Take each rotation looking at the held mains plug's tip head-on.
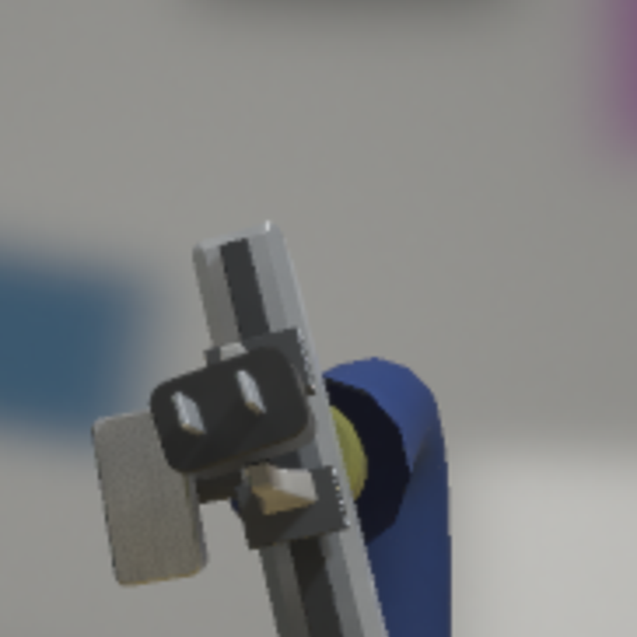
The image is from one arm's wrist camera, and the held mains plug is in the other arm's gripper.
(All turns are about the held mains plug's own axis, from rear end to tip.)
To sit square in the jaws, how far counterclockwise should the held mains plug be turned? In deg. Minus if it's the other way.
-6
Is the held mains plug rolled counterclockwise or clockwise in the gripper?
Counterclockwise
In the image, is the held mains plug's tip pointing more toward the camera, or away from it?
Toward
